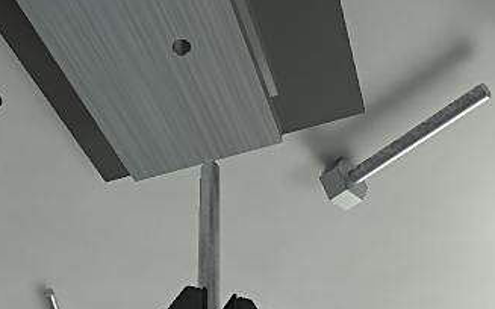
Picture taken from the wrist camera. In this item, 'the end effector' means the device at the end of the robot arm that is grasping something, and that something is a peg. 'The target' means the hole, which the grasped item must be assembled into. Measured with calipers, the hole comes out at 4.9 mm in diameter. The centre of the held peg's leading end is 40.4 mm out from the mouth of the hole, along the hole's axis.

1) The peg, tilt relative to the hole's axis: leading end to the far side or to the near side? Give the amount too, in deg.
11° to the far side

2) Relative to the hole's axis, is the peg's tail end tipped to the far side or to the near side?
Near side

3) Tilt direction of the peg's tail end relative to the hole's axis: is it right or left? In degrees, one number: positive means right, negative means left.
-2

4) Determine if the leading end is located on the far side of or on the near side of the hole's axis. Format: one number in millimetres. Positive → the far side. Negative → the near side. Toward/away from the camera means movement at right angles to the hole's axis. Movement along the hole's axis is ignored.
1
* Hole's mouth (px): (181, 47)
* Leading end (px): (210, 162)
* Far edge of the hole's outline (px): (181, 55)
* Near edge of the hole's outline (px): (181, 40)
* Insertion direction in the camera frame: [0.00, -0.86, 0.51]
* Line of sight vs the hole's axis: 39°
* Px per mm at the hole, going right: 3.8
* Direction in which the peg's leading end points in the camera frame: [0.03, -0.74, 0.67]
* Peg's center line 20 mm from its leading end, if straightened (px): (211, 229)
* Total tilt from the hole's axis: 11°
